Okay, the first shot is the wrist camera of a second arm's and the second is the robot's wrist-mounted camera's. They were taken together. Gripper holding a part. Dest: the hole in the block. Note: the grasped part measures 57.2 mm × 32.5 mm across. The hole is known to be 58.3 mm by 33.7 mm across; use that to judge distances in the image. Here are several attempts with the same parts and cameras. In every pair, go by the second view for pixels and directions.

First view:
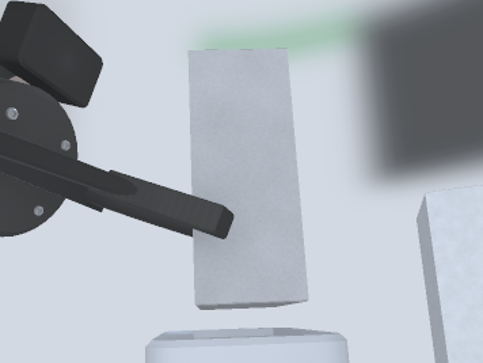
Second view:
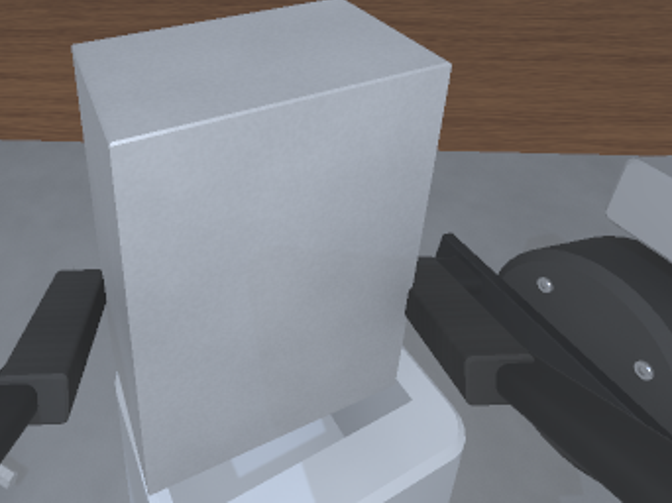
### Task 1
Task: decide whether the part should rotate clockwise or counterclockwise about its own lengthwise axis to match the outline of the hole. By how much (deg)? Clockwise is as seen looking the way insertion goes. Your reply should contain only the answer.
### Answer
counterclockwise, 3°
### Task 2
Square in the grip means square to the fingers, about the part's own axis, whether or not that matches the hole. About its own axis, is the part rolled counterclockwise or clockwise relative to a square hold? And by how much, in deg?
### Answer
counterclockwise, 19°
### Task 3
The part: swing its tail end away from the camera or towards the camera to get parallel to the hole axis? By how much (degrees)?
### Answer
away, 1°
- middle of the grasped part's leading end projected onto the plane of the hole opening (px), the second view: (248, 390)

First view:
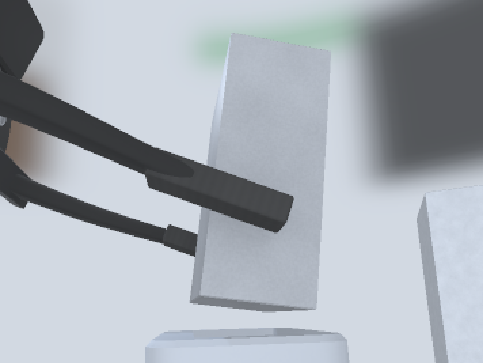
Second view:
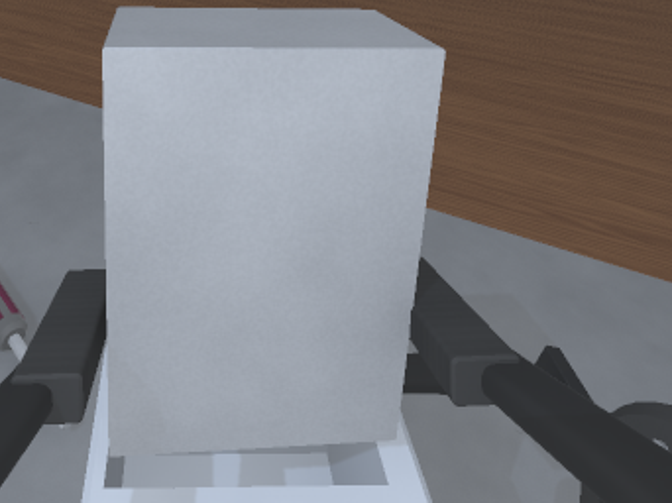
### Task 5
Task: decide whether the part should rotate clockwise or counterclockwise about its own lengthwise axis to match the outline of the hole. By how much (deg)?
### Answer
clockwise, 3°
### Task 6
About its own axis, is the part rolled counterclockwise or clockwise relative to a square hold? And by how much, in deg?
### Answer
counterclockwise, 3°
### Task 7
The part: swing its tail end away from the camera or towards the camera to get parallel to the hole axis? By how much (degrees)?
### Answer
towards, 8°
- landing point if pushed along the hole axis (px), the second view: (241, 406)

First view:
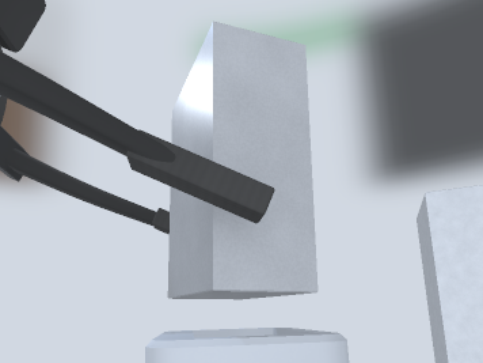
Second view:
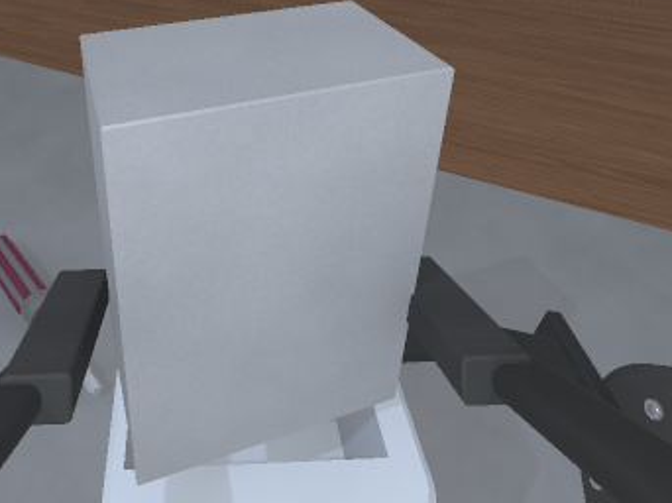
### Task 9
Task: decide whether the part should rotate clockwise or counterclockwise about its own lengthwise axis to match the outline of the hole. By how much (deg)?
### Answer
clockwise, 15°
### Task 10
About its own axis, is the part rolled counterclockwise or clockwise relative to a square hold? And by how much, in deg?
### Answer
counterclockwise, 15°
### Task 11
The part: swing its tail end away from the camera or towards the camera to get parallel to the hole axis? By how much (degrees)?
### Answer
towards, 2°
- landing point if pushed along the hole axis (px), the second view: (246, 400)

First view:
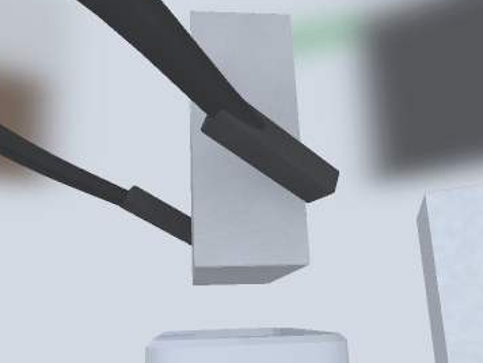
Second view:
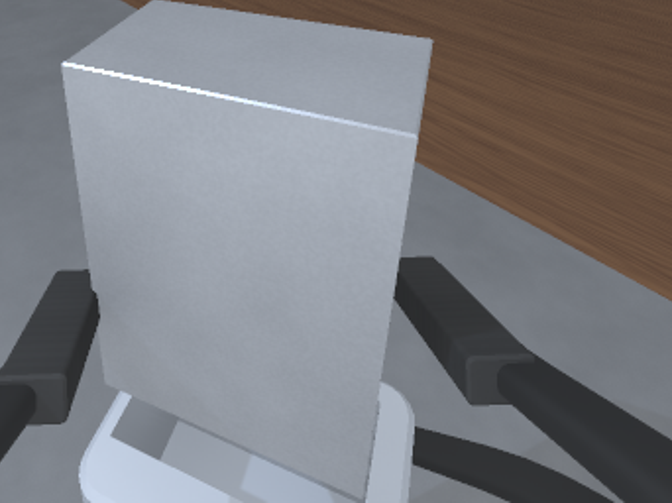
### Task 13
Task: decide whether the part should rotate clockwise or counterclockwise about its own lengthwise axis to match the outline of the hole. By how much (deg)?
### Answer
0°
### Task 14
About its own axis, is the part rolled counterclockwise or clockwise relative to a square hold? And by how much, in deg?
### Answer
clockwise, 25°
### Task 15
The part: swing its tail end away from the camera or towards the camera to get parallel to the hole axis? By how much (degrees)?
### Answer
0°
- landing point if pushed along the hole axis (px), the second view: (247, 418)

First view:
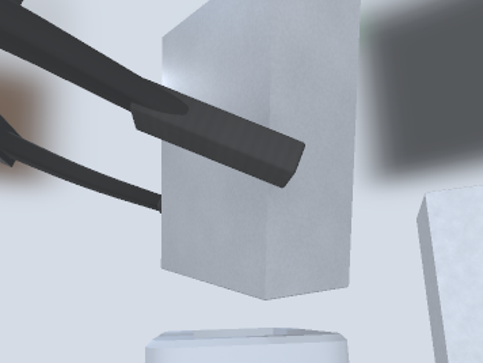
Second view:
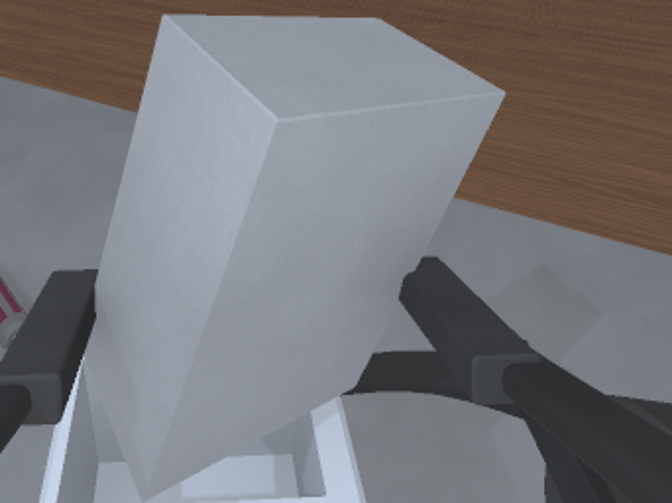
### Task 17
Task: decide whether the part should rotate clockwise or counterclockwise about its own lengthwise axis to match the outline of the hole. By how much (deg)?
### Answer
clockwise, 30°
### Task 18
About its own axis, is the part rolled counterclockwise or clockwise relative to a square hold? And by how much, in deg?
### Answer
counterclockwise, 30°
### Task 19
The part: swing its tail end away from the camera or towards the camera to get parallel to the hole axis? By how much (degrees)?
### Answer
towards, 1°
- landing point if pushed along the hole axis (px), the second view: (222, 417)
